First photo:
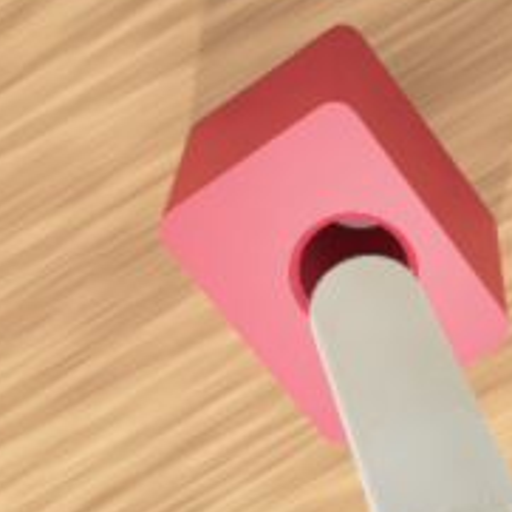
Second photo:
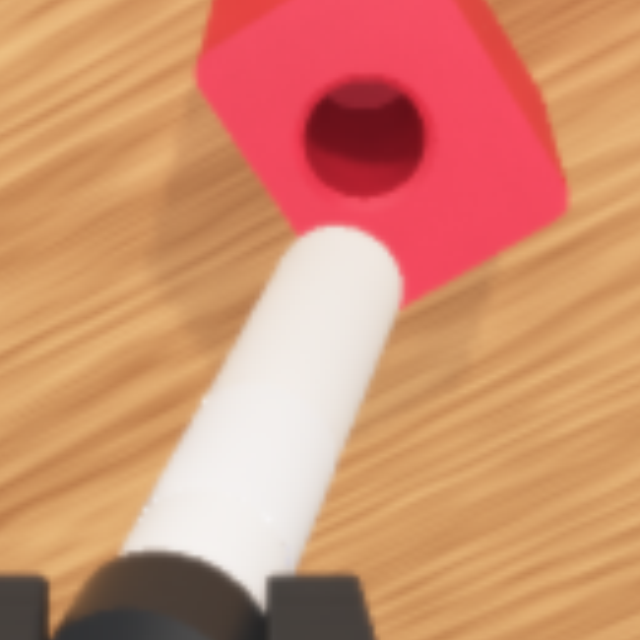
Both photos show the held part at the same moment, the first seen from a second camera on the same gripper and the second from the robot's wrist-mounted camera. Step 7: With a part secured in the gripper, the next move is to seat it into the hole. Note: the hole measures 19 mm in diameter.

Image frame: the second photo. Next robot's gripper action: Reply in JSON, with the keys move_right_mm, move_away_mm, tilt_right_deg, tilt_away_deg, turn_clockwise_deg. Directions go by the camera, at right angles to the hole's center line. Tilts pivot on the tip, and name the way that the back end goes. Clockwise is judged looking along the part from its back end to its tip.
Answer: {"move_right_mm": 3.4, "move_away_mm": -8.6, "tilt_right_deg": 10, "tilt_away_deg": 0, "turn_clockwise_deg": 0}
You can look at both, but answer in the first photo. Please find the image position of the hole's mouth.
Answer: (354, 274)
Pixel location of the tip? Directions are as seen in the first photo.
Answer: (367, 309)
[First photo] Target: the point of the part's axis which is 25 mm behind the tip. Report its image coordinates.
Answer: (394, 376)
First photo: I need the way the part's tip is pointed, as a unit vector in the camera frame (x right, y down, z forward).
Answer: [-0.24, -0.45, 0.86]
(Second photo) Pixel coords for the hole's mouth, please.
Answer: (364, 143)
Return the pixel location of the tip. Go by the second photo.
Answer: (340, 283)
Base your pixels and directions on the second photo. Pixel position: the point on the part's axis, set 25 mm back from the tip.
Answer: (306, 355)
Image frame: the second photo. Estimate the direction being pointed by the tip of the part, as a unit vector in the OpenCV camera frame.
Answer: [0.24, -0.46, 0.86]
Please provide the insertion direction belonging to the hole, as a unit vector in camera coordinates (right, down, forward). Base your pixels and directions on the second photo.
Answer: [0.07, -0.47, 0.88]
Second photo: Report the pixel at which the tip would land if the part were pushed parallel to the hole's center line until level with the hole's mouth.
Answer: (342, 196)
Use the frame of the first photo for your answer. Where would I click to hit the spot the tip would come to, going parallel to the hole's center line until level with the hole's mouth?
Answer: (370, 225)
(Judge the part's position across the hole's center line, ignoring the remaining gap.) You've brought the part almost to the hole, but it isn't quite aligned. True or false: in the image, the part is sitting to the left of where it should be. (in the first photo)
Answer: False
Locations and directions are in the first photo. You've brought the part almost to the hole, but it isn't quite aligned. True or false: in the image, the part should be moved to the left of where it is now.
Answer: True
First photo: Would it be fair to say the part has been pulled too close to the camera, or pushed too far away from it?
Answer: pulled
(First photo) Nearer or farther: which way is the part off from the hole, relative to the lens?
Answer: Nearer
